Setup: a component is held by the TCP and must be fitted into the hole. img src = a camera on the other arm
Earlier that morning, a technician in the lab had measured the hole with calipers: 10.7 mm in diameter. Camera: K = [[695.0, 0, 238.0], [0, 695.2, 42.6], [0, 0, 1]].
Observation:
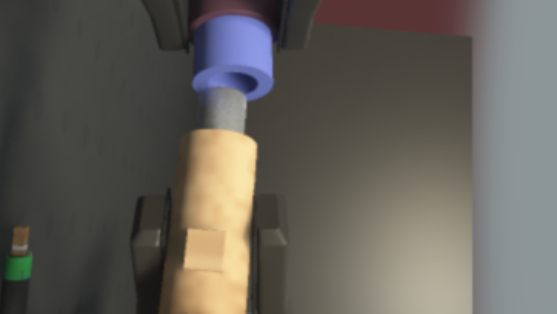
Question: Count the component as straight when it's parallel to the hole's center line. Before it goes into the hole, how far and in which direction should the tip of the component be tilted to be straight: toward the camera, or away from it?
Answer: 2° away from the camera
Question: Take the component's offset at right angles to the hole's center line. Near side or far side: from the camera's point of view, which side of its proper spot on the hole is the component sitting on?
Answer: Far side
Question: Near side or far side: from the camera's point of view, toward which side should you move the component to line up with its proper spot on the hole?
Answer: Near side
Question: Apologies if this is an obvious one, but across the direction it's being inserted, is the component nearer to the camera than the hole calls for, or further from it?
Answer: further
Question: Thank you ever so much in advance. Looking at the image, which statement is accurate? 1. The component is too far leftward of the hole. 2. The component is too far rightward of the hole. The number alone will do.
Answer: 1
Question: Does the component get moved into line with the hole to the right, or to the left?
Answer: right
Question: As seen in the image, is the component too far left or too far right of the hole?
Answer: Too far left
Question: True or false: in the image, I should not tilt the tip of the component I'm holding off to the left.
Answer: False
